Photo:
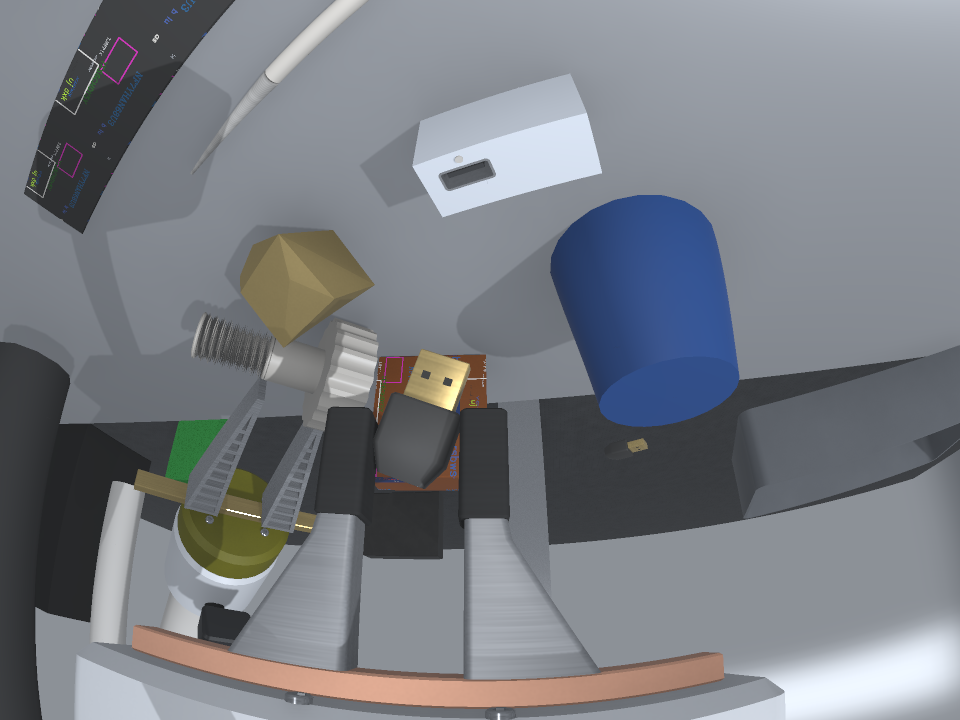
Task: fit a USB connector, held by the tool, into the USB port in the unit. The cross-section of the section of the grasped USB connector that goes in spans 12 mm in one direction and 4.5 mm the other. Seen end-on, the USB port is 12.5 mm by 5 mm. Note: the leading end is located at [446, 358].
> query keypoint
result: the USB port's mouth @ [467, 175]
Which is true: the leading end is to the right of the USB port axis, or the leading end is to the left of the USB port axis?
Left
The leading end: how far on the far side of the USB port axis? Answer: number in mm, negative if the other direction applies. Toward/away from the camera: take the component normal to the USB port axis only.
23.1
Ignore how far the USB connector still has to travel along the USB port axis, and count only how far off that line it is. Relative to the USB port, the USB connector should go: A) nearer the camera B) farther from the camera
A
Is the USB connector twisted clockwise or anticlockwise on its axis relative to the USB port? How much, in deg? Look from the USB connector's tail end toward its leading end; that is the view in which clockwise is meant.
Clockwise, 22 degrees
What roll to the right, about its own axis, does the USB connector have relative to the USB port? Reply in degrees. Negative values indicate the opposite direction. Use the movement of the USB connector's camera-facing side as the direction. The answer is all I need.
22
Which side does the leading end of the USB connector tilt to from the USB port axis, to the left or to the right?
Right
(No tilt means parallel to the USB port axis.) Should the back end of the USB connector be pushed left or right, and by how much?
Right, 19°
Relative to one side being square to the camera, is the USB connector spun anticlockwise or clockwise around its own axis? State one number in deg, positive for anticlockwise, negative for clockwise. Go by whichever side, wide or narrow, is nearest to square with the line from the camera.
11
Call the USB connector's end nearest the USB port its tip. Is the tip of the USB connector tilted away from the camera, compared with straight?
No
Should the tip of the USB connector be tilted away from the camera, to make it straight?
Yes
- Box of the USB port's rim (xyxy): [440, 160, 494, 189]
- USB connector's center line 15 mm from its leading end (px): [423, 418]
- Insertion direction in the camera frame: [-0.01, -0.85, 0.53]
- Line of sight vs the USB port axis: 35 degrees
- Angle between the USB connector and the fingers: 23 degrees
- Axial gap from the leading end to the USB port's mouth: 39.7 mm
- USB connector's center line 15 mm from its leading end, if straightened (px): [444, 417]
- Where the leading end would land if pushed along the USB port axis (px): [450, 240]
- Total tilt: 24 degrees
